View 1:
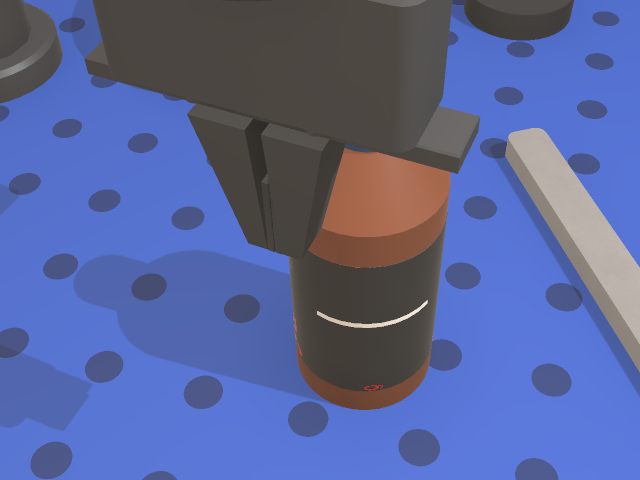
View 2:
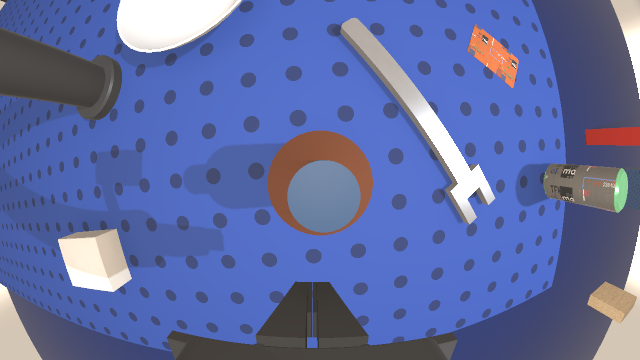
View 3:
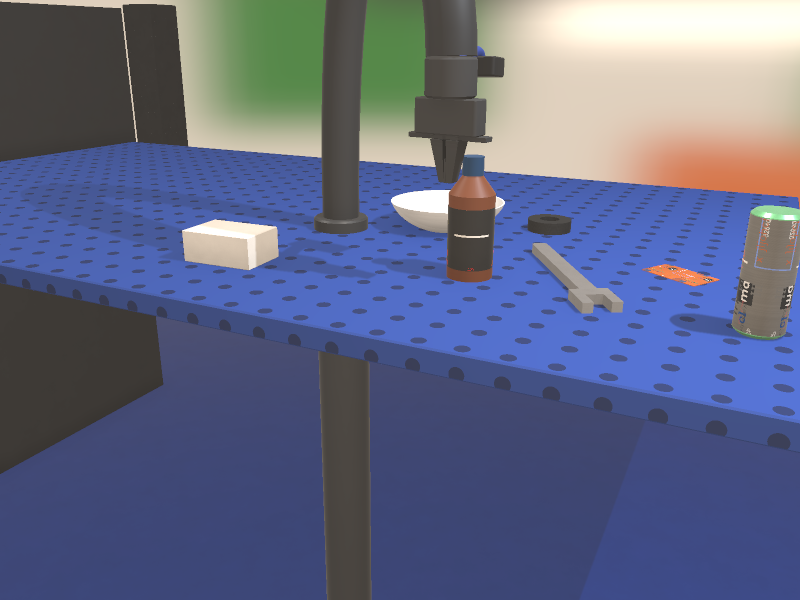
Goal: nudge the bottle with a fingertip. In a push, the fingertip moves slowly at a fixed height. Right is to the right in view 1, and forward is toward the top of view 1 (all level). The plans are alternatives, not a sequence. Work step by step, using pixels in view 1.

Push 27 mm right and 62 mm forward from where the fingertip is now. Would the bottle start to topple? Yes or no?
Center of mass: (364, 258)
Path: (285, 236) to (367, 107)
The push is 133 mm up, and the edge of the base is 30 mm past the center of mass.
Tipping takes table friction over about 0.2, and most tables have more.
Answer: Yes

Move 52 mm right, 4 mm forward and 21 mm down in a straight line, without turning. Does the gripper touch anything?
Path of the gripper's tip: (285, 236) to (449, 268)
Height above the table: 133 mm to 112 mm
Nothing is in the way.
Answer: No.

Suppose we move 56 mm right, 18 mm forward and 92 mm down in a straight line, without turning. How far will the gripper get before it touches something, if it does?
Path of the gripper's tip: (285, 236) to (440, 358)
Height above the table: 133 mm to 41 mm
After 49 mm, a finger hits the bottle at (341, 233).
Answer: About 49 mm
